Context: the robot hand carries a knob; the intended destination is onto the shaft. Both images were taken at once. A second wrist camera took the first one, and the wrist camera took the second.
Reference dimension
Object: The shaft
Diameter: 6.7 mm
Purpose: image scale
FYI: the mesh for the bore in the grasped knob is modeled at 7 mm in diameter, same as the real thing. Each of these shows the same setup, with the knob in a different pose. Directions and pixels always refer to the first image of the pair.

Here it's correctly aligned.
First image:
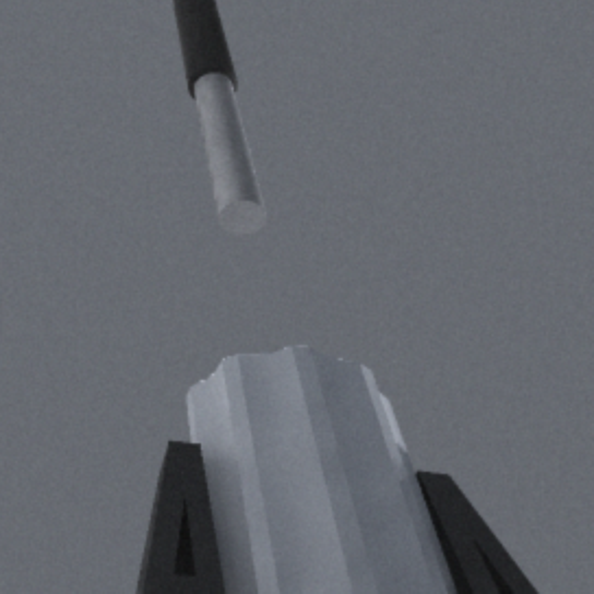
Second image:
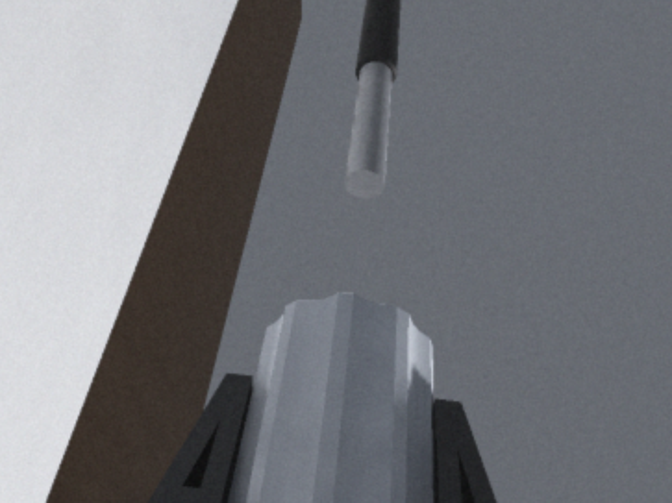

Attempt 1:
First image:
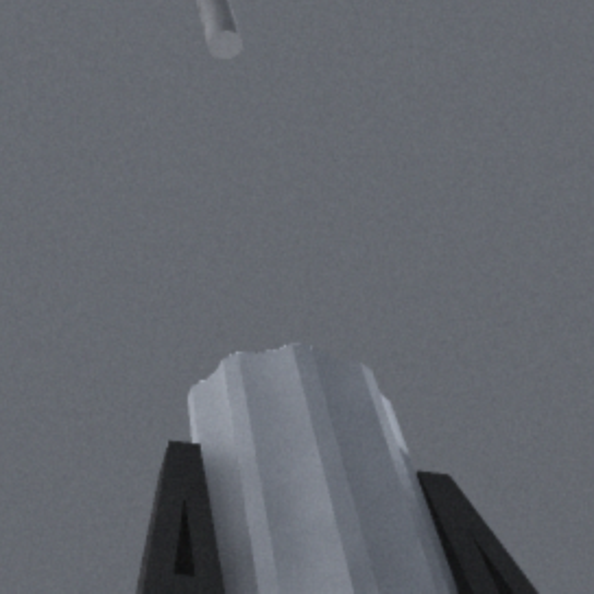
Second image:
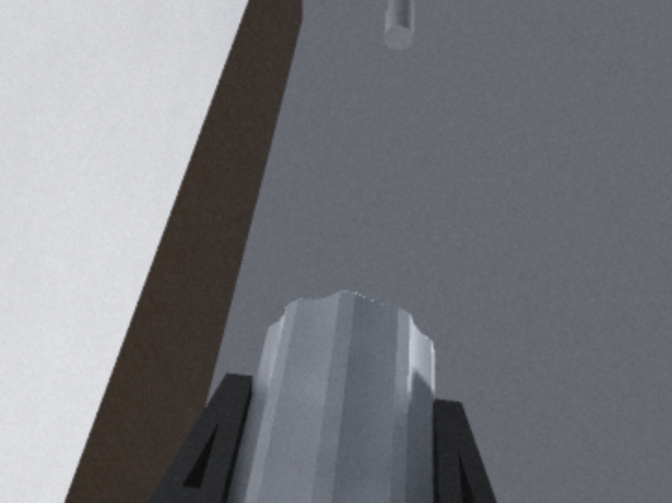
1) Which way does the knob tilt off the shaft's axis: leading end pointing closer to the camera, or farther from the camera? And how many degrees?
farther, 2°
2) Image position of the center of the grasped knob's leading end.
[285, 407]
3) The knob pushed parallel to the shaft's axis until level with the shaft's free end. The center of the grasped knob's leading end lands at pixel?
[203, 45]
